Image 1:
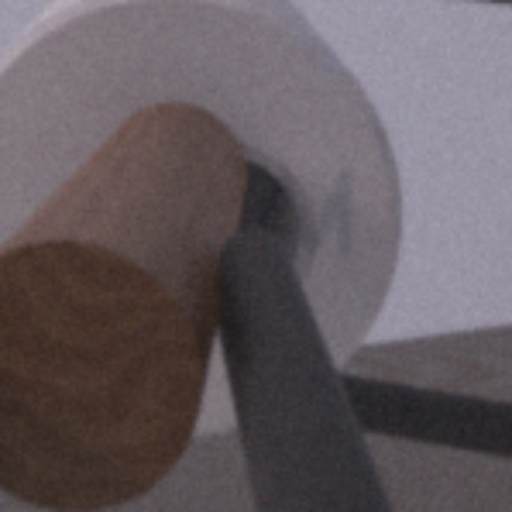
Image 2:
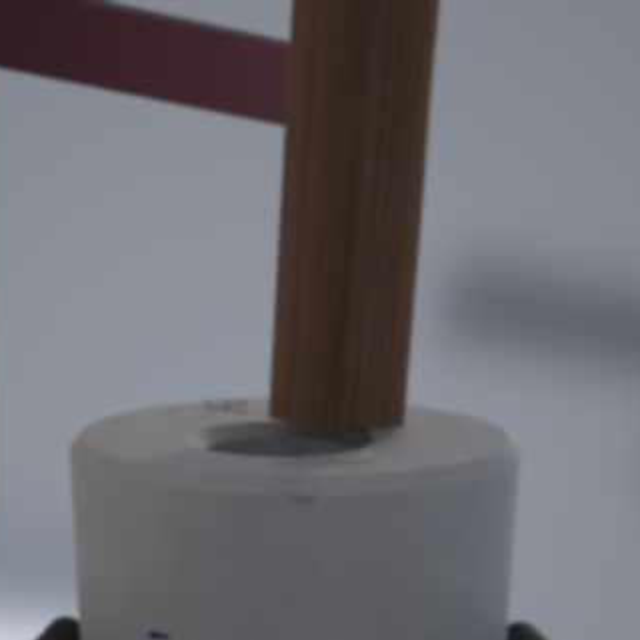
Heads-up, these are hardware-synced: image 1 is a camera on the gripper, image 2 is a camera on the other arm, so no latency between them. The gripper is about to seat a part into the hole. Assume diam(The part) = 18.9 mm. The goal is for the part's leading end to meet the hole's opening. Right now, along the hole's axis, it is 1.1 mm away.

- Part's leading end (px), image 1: (174, 173)
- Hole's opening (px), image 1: (223, 234)
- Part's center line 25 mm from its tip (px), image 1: (155, 208)
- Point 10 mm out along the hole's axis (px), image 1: (225, 256)
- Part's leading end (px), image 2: (335, 420)
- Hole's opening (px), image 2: (279, 437)
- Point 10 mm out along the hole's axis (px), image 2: (280, 360)
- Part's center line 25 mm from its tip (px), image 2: (348, 235)
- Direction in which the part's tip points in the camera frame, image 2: [-0.05, 0.99, 0.16]
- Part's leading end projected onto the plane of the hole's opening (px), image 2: (335, 428)
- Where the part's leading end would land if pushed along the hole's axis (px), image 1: (174, 171)
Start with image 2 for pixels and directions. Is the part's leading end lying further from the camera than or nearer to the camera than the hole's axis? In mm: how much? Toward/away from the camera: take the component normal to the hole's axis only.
7.3 mm further
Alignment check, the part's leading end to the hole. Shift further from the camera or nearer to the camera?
Nearer
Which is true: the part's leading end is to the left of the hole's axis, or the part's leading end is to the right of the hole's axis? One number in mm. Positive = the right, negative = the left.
7.5
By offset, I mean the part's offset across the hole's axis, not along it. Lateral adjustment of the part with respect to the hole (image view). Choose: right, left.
Left
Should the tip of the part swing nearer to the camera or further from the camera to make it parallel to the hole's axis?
Further
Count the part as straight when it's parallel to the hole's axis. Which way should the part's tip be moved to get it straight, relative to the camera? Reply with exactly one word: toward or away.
away
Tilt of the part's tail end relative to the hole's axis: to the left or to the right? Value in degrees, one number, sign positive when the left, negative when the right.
-3
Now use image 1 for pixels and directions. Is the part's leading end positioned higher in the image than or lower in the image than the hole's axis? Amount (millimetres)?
8.3 mm higher
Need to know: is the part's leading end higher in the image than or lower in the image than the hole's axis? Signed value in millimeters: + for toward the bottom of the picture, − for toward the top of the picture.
-8.3
